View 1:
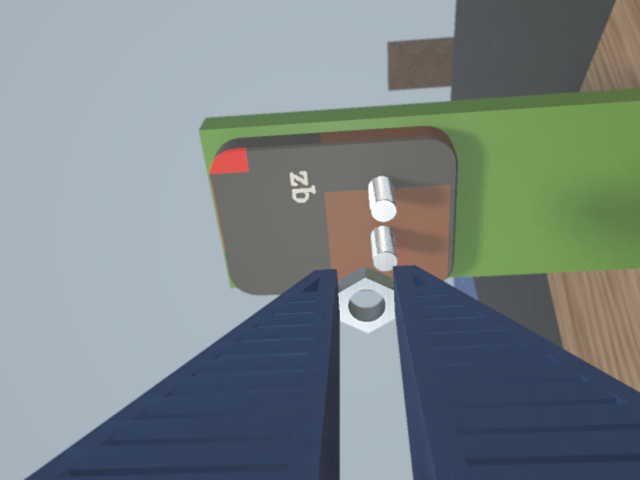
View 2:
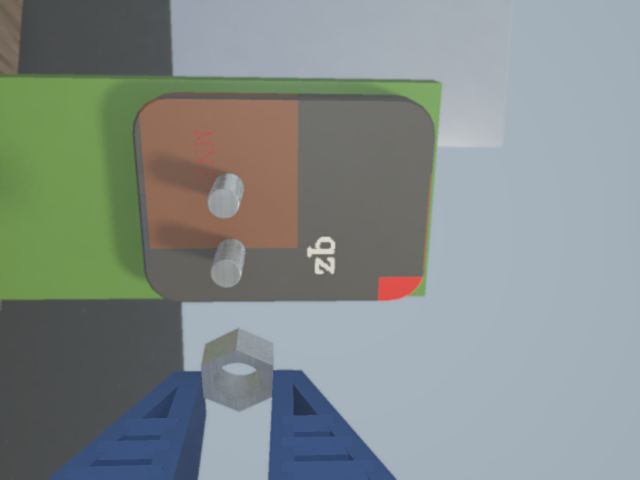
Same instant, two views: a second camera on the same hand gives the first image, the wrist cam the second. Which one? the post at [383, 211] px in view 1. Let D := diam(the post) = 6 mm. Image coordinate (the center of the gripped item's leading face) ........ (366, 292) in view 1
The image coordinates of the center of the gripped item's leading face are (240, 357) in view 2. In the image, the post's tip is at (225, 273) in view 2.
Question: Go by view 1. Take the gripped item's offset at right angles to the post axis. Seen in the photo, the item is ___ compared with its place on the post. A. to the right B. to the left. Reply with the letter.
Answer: B

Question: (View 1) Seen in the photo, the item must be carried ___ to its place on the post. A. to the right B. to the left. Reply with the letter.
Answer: A

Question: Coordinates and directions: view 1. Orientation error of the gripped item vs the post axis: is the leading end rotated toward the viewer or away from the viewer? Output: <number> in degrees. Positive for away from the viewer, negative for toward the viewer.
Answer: 9

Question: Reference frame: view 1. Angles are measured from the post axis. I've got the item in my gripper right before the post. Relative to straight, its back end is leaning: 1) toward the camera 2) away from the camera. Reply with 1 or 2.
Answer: 1
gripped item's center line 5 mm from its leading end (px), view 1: (366, 305)
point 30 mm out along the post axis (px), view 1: (393, 292)
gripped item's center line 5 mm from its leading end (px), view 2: (237, 381)
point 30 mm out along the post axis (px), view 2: (205, 355)
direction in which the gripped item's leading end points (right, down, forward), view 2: [-0.05, -0.47, 0.88]
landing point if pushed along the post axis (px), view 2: (252, 275)
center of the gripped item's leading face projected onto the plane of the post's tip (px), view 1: (361, 211)
